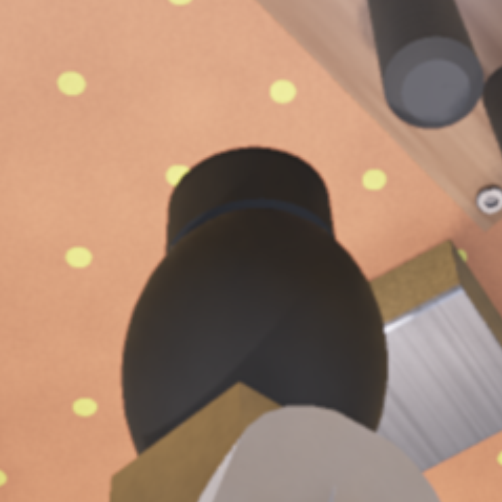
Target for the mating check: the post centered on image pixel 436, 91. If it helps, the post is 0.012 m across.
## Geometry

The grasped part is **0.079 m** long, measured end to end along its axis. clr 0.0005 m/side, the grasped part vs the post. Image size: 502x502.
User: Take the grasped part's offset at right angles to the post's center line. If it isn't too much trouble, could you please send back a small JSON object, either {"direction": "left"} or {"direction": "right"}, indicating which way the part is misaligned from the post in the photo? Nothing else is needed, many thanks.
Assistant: {"direction": "left"}
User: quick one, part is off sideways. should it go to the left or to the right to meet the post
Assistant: to the right
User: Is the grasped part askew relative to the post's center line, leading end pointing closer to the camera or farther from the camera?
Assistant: Closer
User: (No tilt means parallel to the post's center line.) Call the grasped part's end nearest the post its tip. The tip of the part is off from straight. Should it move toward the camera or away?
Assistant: away
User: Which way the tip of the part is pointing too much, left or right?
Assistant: It points too much to the left.
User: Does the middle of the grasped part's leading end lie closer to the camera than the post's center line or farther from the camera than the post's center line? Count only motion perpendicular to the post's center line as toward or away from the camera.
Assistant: Farther
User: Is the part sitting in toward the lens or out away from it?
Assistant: out
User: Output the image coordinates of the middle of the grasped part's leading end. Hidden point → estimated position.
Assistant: (250, 208)
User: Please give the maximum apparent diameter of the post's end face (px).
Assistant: 69
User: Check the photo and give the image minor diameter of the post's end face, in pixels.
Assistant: 61
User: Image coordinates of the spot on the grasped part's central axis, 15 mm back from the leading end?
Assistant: (255, 302)
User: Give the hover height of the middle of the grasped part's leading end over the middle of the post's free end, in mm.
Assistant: 2.3
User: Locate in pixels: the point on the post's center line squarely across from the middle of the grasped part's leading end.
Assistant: (438, 100)
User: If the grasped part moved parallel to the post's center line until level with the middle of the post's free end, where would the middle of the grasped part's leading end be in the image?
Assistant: (251, 197)
